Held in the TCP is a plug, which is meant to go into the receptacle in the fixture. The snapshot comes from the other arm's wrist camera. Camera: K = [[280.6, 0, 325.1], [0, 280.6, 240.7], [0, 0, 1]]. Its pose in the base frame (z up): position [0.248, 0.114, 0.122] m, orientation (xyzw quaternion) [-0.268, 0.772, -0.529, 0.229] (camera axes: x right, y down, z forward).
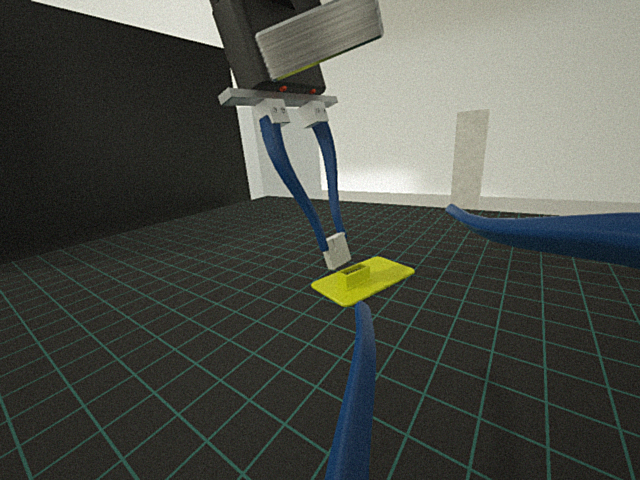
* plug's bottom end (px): [340, 264]
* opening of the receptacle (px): [353, 269]
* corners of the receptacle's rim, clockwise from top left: [340, 272], [360, 263], [366, 266], [346, 275]
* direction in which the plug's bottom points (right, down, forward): [0.30, 0.93, 0.19]
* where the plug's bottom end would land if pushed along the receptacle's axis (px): [340, 268]
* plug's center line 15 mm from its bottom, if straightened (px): [339, 248]
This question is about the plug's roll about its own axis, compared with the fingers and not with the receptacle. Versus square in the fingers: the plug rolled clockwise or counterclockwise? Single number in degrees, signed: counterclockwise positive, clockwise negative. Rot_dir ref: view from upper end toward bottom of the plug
-11
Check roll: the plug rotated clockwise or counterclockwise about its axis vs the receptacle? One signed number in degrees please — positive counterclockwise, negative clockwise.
6
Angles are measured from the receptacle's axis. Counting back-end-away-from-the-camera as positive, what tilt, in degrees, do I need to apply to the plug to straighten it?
-7 degrees
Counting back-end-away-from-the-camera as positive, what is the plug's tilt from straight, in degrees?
7 degrees
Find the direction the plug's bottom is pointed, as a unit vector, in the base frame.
[-0.26, -0.05, -0.96]
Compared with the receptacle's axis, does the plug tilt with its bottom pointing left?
no
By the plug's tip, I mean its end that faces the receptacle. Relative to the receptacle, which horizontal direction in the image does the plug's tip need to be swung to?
Left
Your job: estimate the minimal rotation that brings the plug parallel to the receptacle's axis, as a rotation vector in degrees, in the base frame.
[3, -15, 0]
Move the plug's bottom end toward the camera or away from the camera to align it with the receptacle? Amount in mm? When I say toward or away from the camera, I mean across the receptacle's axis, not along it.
3.0 mm toward
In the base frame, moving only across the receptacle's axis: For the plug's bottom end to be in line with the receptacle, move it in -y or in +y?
-y
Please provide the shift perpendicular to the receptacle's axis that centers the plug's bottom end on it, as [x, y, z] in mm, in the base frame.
[-10.8, -4.7, 0.0]
